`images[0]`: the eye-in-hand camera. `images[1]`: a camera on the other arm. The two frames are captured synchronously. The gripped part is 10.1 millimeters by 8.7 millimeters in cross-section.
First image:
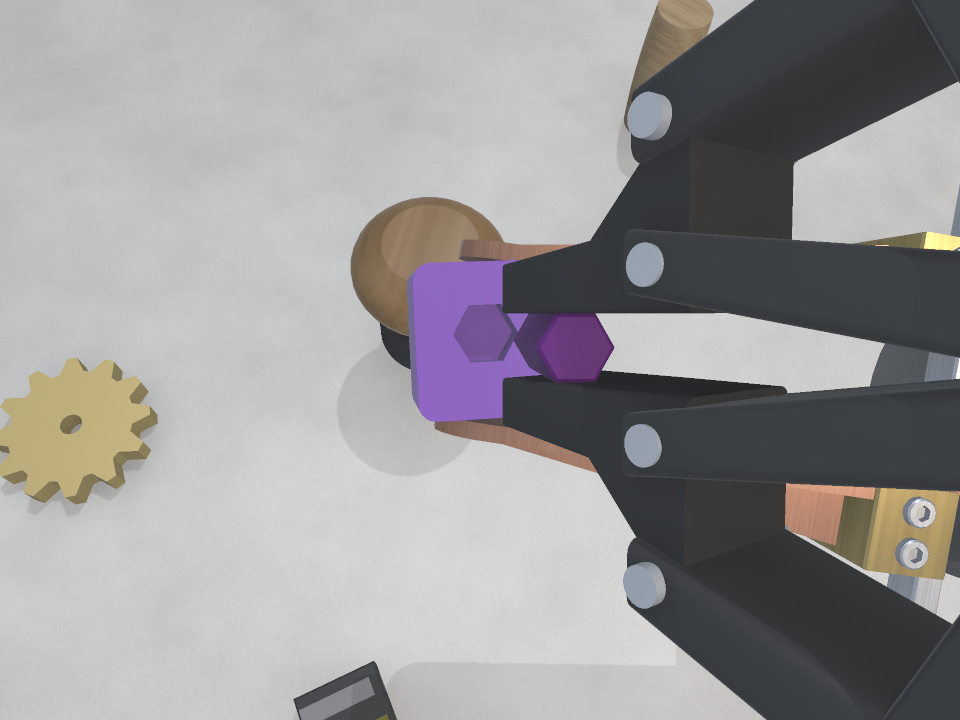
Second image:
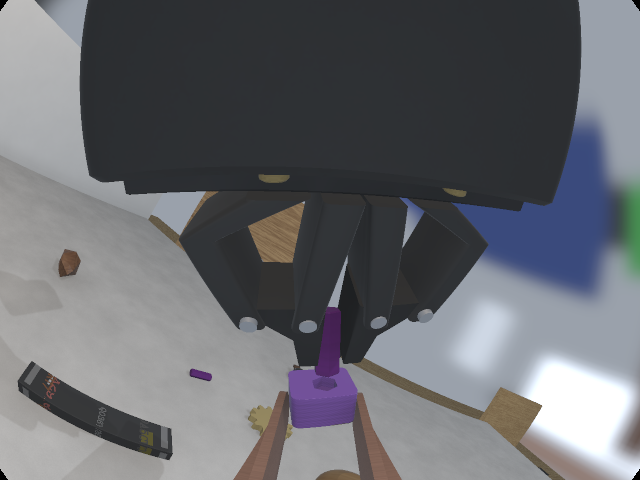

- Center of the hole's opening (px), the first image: [485, 333]
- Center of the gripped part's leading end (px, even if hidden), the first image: [544, 339]
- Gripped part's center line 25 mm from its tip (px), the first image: [575, 347]
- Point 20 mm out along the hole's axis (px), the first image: [508, 336]
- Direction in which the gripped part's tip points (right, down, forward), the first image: [-0.07, -0.07, 1.00]
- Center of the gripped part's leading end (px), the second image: [326, 371]
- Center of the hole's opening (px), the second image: [324, 383]
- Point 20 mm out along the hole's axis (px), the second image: [326, 343]
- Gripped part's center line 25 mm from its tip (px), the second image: [327, 310]
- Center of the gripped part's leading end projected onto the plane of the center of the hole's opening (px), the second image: [325, 394]
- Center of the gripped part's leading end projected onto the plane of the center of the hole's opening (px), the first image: [528, 337]
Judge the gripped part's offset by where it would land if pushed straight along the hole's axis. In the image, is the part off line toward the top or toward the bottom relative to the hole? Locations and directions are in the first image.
Toward the bottom
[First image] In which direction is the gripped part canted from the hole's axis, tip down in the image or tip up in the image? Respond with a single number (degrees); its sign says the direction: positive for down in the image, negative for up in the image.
0
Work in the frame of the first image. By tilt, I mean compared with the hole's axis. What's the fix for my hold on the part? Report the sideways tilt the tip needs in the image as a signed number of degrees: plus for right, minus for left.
-5°
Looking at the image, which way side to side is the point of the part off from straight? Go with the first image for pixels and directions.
Right
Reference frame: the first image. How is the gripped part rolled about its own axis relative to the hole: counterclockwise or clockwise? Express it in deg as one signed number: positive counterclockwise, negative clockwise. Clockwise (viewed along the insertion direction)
-2
